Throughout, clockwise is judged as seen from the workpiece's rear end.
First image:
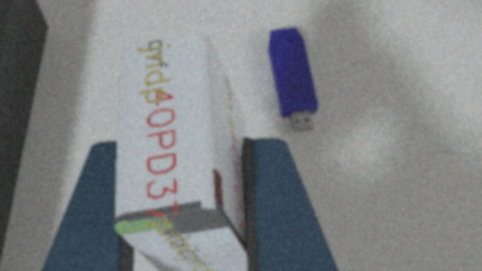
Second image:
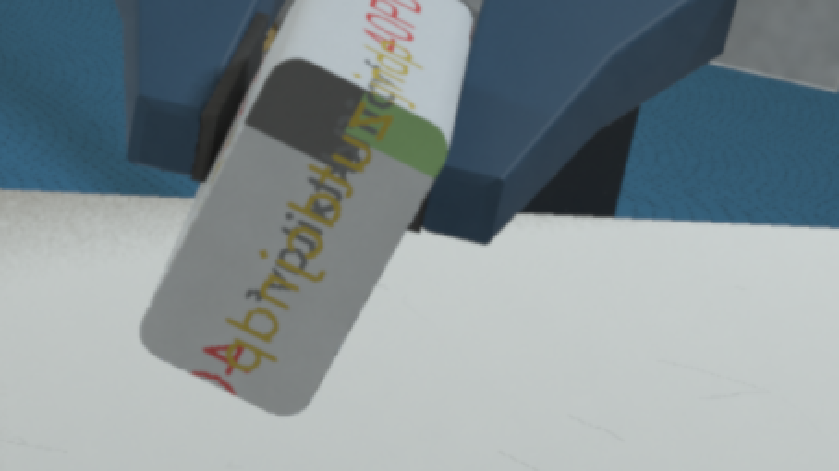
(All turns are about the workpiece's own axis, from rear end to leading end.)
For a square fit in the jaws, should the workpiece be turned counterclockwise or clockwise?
clockwise
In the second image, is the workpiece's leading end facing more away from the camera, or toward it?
toward
